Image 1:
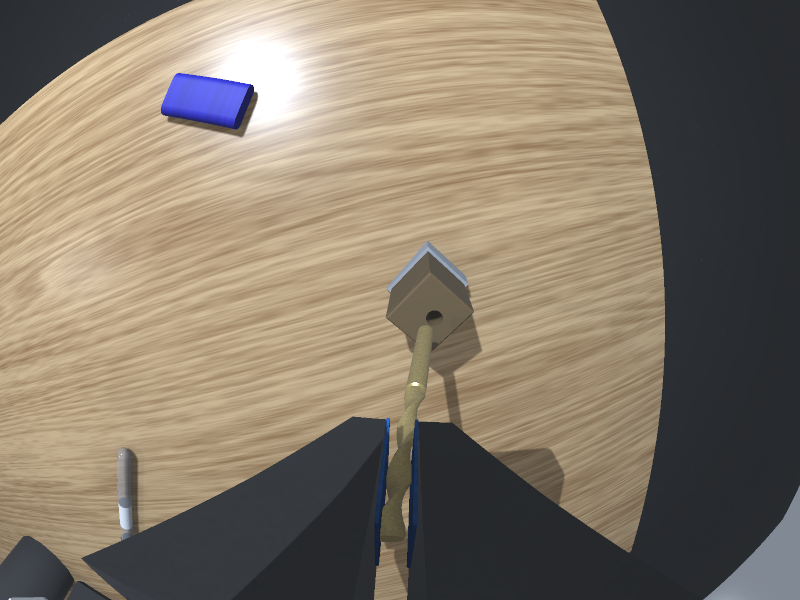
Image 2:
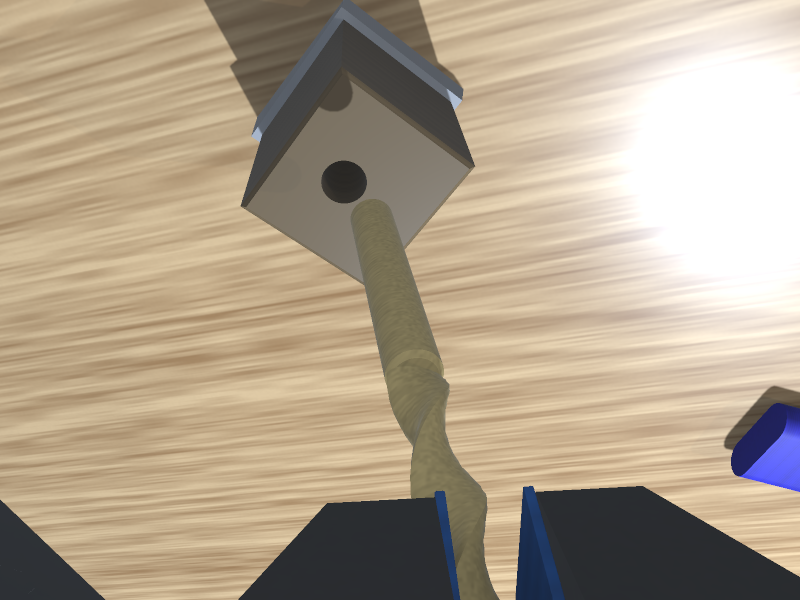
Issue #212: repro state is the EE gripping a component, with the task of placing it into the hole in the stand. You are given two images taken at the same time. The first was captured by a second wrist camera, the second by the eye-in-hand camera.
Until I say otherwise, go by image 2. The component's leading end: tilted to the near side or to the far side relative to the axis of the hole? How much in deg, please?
0°
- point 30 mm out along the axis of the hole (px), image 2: [341, 293]
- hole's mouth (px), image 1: [434, 318]
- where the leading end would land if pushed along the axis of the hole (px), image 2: [369, 182]
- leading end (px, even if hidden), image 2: [371, 216]
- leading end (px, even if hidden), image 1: [425, 331]
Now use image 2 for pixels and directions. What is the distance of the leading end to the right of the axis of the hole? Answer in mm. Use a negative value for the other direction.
+3.4
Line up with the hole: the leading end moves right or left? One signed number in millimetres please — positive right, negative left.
-3.4
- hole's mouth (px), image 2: [344, 182]
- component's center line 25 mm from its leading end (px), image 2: [400, 324]
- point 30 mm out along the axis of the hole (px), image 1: [438, 362]
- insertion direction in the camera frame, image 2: [-0.05, -0.50, 0.87]
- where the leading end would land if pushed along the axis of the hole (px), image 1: [425, 317]
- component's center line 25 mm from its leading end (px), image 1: [418, 373]
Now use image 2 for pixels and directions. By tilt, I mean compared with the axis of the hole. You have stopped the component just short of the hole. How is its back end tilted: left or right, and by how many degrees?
Right, 5°
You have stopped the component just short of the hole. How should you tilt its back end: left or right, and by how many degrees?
Left, 5°
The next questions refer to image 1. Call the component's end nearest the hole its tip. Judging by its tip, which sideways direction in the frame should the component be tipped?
Left
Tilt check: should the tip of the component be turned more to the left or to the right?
left
